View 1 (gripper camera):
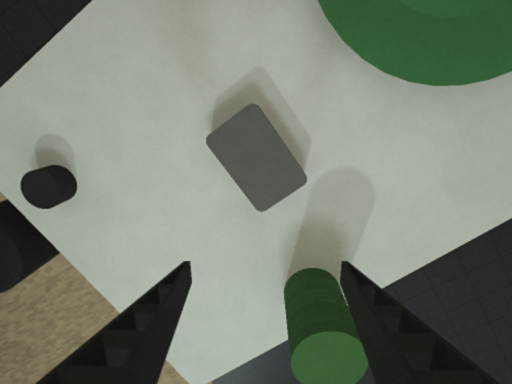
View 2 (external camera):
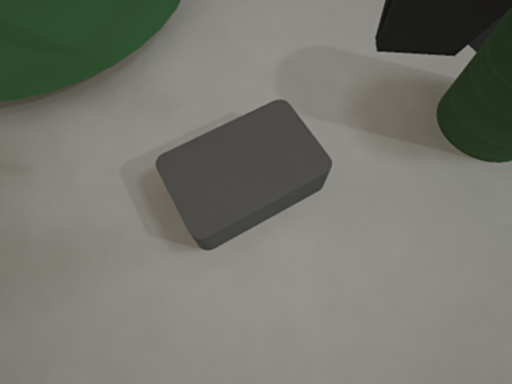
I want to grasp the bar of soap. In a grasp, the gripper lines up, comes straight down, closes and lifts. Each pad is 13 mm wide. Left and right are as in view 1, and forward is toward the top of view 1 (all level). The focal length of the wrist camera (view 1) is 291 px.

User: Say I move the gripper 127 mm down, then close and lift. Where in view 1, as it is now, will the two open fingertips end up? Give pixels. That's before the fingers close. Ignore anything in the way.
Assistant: [222, 199] and [307, 198]

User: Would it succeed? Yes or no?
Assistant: No

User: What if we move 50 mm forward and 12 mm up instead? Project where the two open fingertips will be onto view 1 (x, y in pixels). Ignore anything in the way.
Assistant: [177, 191] and [356, 190]

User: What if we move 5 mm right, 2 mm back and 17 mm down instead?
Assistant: [206, 259] and [341, 259]

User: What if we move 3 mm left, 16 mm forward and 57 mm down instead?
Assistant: [204, 208] and [317, 207]

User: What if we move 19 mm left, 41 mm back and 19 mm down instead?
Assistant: [172, 310] and [297, 311]
